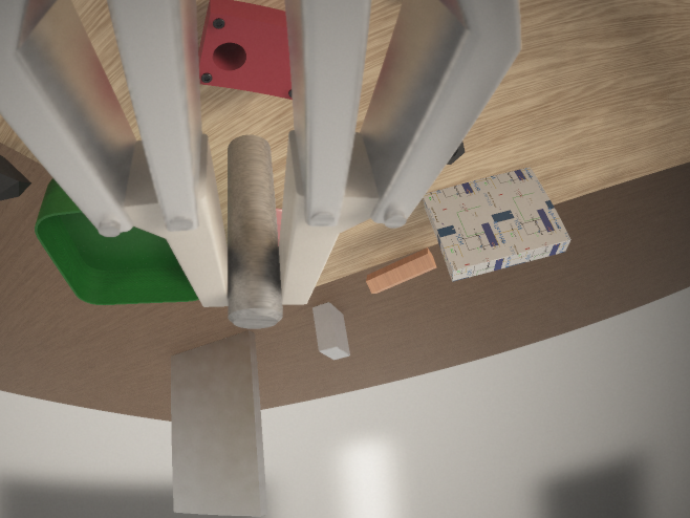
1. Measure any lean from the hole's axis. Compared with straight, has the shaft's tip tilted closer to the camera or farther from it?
Closer to the camera.

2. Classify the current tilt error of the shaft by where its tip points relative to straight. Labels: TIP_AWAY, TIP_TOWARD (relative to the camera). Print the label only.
TIP_TOWARD

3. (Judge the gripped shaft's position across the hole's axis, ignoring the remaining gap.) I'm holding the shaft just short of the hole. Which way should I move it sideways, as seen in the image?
Left.

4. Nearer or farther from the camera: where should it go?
nearer

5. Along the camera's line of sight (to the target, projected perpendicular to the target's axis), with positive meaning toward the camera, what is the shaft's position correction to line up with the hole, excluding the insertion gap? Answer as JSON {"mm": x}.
{"mm": 2.5}

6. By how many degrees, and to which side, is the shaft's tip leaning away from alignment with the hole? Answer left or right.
3 degrees, right
